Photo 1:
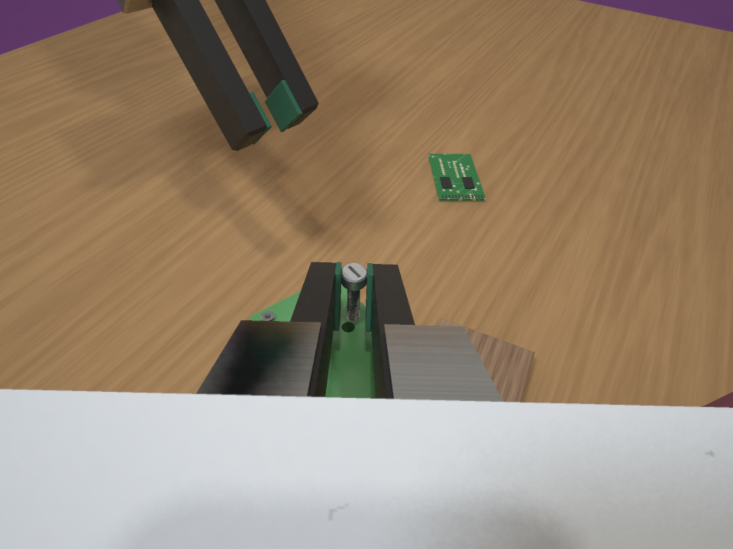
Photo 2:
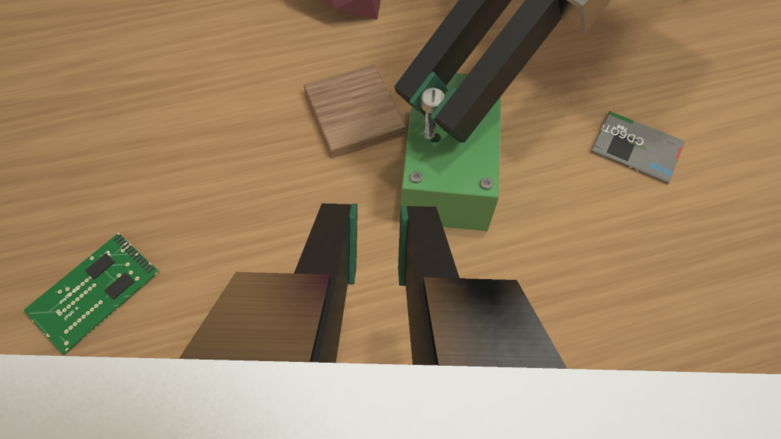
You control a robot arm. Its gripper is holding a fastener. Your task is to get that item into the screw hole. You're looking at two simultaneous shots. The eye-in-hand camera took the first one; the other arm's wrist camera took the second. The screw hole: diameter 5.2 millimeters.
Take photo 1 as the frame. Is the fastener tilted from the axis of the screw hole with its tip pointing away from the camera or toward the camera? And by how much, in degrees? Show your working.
If it were straight, the fastener would be seen about 39° from end-on
It's seen about 39° from end-on
Its tail end leans 39 - 39 = 0°
Final answer: 0 deg
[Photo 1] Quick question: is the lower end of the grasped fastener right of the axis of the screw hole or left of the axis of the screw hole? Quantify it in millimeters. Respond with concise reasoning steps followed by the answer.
Tip at (352, 316), screw hole at (348, 327)
Gap along the axis ≈ 3.2 mm
Pushed straight in, it lands at (352, 321)
Its miss has a component of 4.2 px right
Scale that way ≈ 2.56 px/mm
Offset = 4.2 / 2.56 = 1.6 mm
Final answer: 1.6 mm right
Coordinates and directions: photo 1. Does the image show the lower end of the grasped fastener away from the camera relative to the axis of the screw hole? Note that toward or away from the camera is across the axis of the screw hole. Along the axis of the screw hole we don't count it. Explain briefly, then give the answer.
Photo 1: tip at (352, 316), screw hole at (348, 327)
Photo 2: tip at (429, 134), screw hole at (435, 137)
Let g be the gap along the axis, d the offset away from photo 1's camera, and s the offset to the right in photo 1
s ≈ 1.7 mm
In photo 1 it looks 4.1 mm out along the axis: 0.62 g + 0.79 d - 0.01 s = 4.1
In photo 2 it looks 0.9 mm out along the axis: 0.59 g - 0.65 d + 0.47 s = 0.9
Solving: g = 3.2 mm, d = 2.7 mm
Final answer: yes
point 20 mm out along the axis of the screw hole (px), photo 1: (349, 292)
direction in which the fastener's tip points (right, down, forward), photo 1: [-0.04, 0.69, 0.72]
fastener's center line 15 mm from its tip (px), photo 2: (431, 112)
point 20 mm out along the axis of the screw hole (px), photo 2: (439, 108)
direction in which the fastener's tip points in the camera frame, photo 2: [-0.01, 0.48, 0.88]
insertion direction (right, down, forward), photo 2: [-0.01, 0.47, 0.88]
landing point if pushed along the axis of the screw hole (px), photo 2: (428, 139)
